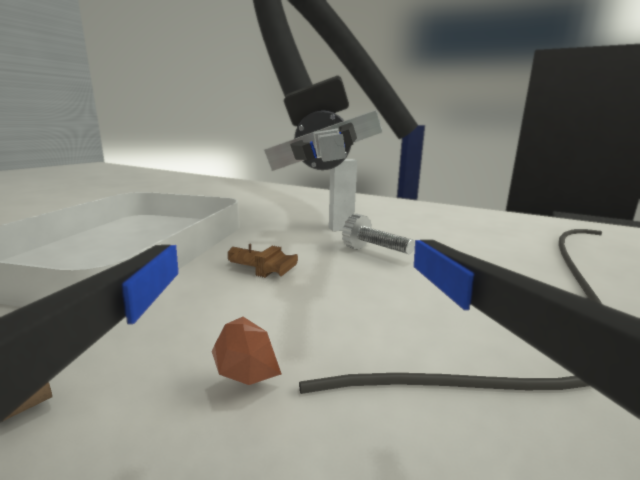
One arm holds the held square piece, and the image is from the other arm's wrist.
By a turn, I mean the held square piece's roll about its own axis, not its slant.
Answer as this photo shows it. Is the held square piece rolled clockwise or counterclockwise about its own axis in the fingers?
clockwise
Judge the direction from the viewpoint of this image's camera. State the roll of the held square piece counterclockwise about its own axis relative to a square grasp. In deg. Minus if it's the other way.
-10
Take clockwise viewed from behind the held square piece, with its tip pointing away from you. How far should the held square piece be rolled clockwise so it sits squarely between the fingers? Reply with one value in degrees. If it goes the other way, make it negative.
10
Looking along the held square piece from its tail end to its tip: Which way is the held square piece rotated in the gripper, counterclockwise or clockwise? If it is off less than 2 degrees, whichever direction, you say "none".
counterclockwise
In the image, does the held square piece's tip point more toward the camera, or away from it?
toward
